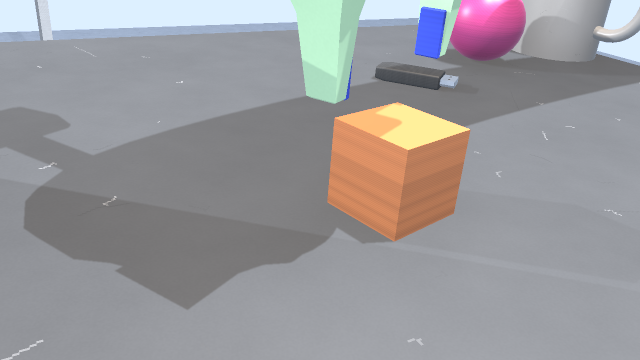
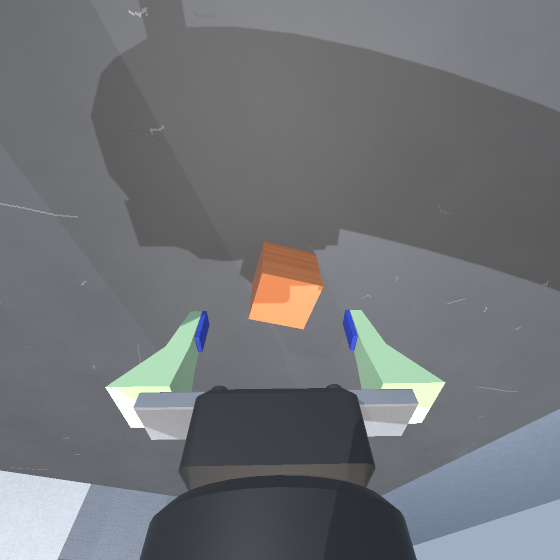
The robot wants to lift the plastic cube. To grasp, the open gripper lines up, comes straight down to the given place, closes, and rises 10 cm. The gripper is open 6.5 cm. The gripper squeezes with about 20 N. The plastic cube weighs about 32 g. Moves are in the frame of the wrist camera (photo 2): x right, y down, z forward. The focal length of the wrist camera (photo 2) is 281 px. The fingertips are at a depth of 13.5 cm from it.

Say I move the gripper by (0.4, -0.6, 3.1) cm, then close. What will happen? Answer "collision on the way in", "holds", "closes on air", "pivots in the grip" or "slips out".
holds

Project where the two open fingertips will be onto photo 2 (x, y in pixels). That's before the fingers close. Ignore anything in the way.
(228, 299) and (338, 298)

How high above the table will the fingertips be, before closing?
2.1 cm

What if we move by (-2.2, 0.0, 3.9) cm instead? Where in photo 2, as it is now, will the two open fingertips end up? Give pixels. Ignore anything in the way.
(189, 309) and (294, 308)

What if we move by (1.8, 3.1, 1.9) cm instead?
(250, 369) and (369, 368)

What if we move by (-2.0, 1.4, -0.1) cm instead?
(166, 346) and (302, 345)

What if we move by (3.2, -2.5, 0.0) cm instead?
(275, 265) and (410, 264)

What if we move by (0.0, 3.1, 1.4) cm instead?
(215, 372) and (337, 371)

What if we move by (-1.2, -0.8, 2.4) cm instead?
(198, 297) and (313, 296)
